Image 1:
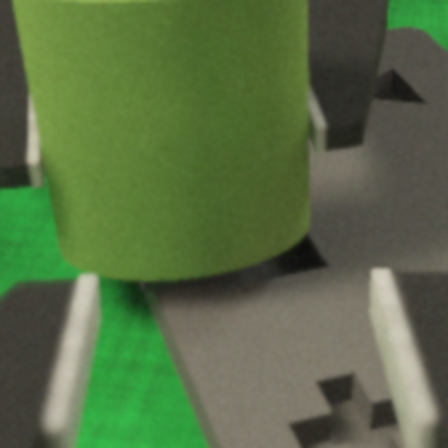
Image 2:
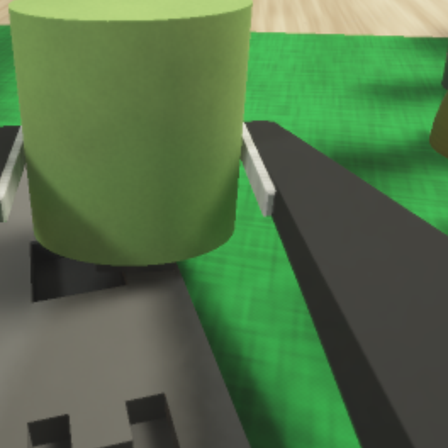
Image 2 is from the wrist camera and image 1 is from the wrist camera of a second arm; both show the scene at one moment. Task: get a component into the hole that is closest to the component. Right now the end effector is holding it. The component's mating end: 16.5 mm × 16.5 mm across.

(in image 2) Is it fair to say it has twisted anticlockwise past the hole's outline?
No
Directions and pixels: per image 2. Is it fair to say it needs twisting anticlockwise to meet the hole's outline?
Yes
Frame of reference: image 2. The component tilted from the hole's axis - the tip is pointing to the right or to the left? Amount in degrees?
Left, 3 deg
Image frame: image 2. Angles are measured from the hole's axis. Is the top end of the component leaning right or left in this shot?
Right.
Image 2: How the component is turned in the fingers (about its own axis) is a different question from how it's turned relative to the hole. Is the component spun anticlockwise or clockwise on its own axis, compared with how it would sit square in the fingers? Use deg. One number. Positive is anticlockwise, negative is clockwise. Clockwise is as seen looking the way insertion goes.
0
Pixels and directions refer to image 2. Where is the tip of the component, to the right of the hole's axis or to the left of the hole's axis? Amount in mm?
Right, 13 mm
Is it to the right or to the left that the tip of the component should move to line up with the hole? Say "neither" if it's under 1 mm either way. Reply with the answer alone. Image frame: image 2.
Left
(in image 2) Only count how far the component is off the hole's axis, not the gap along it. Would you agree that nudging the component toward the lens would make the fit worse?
No
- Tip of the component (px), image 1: x=188, y=259
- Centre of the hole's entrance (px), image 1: x=258, y=245
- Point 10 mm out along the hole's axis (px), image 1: x=258, y=199
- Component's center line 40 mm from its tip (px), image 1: x=168, y=54
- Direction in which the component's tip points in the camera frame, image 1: [0.05, 0.79, 0.61]
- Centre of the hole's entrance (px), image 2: x=75, y=261
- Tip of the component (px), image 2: x=134, y=247
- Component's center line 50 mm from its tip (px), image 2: x=131, y=29
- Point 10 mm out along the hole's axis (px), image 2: x=70, y=224
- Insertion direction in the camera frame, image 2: [0.06, 0.90, 0.43]
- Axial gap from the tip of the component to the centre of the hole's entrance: 1 mm
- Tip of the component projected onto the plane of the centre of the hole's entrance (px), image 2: x=134, y=249
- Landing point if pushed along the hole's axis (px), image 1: x=188, y=261
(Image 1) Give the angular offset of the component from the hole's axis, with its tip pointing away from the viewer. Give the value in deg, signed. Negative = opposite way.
+1
